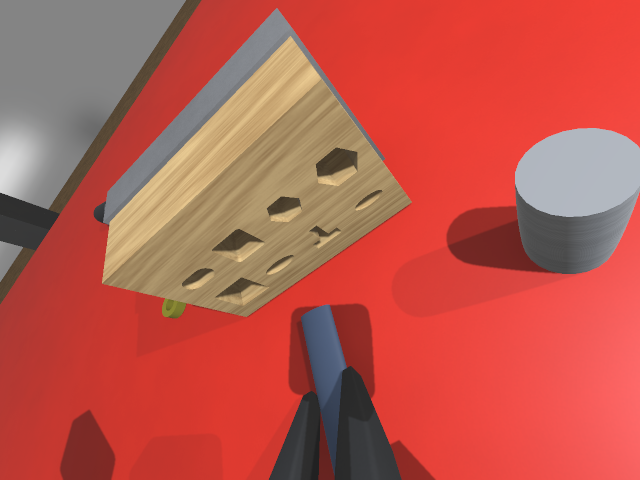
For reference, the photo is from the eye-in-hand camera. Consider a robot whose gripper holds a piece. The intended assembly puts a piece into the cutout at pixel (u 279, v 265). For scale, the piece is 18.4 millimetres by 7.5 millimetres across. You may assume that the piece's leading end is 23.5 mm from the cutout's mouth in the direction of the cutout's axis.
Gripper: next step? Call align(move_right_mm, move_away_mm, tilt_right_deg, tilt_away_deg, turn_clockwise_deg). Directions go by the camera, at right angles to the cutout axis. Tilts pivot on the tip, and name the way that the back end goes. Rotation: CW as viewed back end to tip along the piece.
align(-10.0, -16.7, 5, -3, 0)
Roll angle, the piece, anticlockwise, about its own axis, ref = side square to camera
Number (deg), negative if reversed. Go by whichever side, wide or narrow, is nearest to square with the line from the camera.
31
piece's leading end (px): (315, 311)
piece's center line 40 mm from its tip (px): (335, 394)
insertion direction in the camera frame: [-0.31, -0.75, 0.59]
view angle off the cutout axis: 56°
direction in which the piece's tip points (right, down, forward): [-0.23, -0.80, 0.55]
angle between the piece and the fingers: 40°
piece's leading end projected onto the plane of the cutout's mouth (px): (302, 275)
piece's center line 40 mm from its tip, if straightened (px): (342, 390)
